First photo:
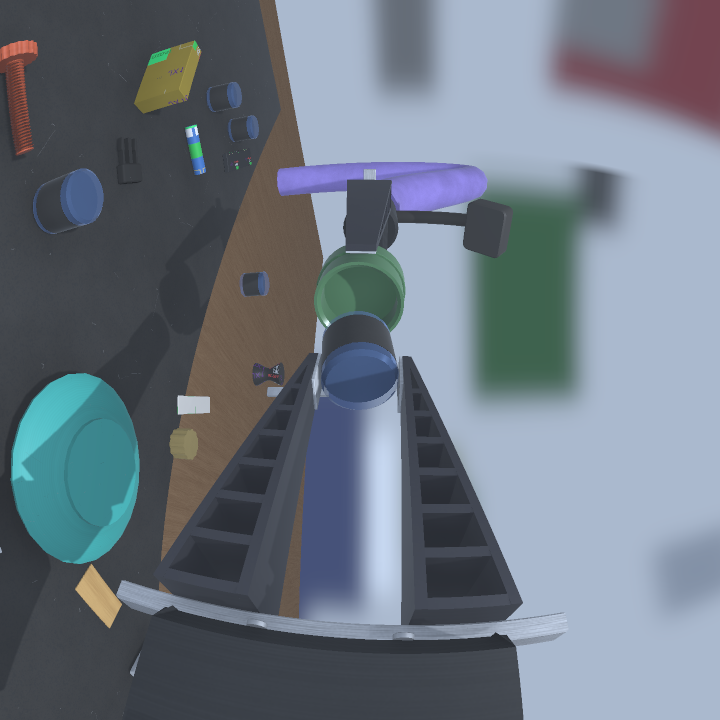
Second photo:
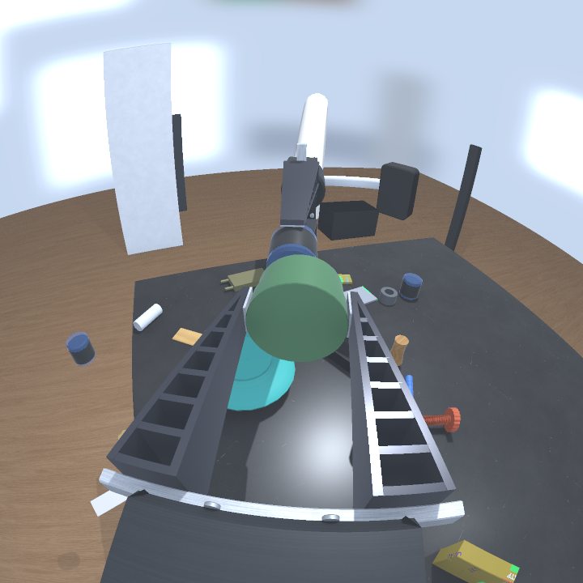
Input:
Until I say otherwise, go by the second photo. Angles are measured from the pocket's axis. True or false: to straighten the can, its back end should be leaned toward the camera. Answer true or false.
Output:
false
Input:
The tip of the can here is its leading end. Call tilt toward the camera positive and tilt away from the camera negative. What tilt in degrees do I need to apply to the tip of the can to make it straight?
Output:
+7°
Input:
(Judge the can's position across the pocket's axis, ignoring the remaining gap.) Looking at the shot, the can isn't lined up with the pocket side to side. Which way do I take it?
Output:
Right
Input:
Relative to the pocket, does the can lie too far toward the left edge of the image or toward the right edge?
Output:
It lies too far toward the left edge.
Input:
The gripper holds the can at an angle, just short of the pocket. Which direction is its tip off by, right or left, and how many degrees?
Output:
Right, 3 degrees
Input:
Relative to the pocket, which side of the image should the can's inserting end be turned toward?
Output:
Left
